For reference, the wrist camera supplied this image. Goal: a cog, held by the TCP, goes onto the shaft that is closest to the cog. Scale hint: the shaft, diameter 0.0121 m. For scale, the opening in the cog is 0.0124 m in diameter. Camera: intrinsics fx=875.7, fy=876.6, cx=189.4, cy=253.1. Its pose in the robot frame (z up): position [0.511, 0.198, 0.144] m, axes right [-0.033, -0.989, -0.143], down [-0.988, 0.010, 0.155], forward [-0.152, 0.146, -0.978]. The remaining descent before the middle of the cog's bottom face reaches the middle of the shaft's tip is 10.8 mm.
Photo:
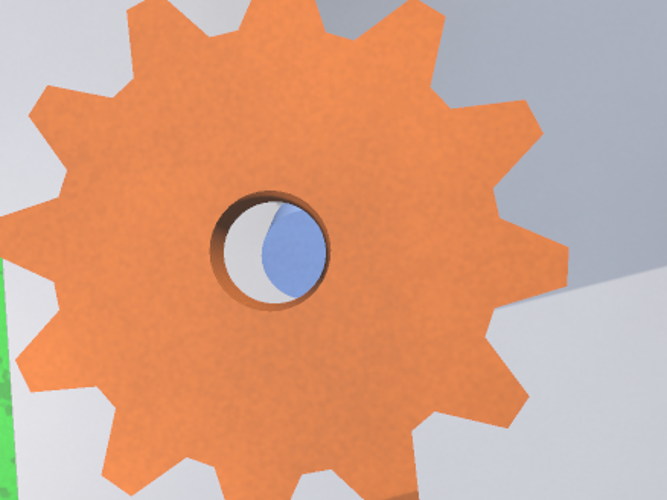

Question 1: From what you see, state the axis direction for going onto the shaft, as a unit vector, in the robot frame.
[0.00, 0.00, -1.00]
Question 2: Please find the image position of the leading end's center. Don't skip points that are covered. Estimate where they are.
(274, 252)
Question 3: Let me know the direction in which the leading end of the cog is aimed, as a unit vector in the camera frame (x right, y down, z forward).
[0.12, 0.01, 0.99]
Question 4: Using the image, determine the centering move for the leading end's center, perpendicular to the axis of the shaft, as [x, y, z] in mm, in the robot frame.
[-2.1, -3.8, 0.0]
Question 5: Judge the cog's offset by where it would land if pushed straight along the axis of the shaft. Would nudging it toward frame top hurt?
Yes
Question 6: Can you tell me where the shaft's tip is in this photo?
(306, 255)
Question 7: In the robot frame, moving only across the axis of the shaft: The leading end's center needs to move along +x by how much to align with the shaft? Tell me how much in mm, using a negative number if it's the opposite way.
-2.1
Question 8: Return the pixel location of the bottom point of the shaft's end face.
(305, 299)
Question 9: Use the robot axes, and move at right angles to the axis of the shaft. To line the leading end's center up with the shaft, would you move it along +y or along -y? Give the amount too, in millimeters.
-y, 3.8 mm
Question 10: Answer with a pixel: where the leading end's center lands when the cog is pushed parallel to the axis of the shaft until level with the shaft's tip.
(278, 240)
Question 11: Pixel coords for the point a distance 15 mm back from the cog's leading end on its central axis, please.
(270, 251)
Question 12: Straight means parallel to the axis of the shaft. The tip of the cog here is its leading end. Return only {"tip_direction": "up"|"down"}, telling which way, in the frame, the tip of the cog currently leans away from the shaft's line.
{"tip_direction": "down"}
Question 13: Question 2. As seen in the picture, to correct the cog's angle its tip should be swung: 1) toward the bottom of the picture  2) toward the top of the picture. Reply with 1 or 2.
2
